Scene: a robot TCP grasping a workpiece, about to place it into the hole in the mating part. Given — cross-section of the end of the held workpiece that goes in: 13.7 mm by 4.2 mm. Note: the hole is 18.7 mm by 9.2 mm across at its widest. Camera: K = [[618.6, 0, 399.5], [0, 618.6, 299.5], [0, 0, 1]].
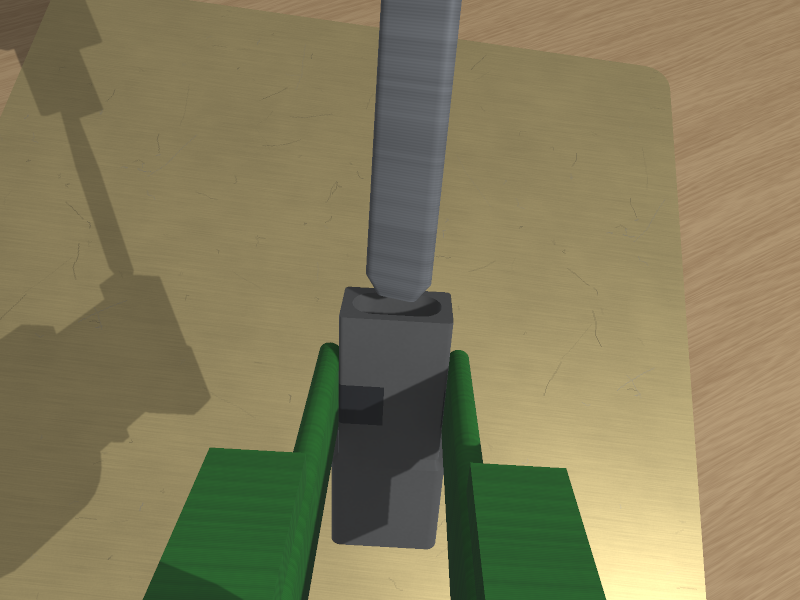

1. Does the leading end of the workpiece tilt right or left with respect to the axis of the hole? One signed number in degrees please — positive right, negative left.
-1
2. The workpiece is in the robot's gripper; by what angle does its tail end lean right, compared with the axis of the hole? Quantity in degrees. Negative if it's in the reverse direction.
1
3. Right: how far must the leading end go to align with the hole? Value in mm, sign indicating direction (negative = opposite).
0.2
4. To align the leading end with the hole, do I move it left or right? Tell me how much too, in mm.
right, 0.2 mm
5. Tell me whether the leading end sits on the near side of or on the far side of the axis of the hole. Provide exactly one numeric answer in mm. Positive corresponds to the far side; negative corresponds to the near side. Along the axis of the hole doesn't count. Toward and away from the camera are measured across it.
-2.5
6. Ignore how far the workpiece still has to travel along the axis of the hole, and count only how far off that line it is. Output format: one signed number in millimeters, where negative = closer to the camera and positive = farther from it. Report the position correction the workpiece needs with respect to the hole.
2.5
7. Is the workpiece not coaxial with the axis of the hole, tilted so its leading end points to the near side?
yes
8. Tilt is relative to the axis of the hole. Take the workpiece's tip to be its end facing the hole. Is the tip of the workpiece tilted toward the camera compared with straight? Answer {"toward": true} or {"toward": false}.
{"toward": true}
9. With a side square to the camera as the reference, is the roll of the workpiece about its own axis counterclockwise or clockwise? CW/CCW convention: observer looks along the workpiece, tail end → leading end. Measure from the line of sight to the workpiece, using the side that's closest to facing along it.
clockwise
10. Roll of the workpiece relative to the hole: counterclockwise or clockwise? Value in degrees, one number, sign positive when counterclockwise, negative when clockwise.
-18
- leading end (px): (396, 296)
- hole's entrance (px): (397, 304)
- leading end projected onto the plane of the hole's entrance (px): (395, 310)
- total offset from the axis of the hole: 2.5 mm
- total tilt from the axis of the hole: 2°
